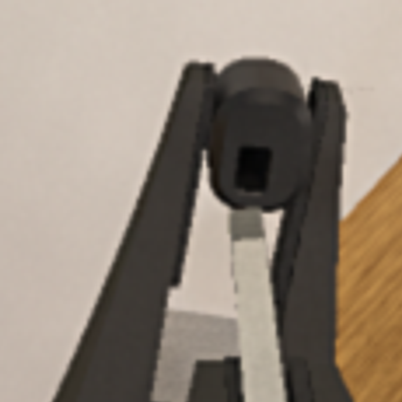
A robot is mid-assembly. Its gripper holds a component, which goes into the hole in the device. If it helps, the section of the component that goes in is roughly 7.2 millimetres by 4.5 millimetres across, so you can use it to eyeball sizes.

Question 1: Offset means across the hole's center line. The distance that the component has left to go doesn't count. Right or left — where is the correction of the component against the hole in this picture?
Right
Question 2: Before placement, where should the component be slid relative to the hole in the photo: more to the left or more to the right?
It should be slid more to the right.
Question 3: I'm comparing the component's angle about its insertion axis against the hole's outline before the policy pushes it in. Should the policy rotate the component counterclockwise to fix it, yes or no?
No.
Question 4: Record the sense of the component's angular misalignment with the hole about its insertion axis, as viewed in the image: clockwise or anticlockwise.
anticlockwise
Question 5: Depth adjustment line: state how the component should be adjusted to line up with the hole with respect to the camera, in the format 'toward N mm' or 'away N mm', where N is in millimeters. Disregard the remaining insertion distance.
away 1.4 mm
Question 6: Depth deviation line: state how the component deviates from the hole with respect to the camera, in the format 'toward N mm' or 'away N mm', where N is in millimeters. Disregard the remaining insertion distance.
toward 1.4 mm
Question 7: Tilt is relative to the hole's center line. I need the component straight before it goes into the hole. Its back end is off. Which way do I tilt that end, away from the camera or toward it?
Toward the camera.
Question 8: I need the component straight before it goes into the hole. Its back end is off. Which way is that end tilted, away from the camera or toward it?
Away from the camera.
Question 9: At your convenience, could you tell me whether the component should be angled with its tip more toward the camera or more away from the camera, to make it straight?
Away
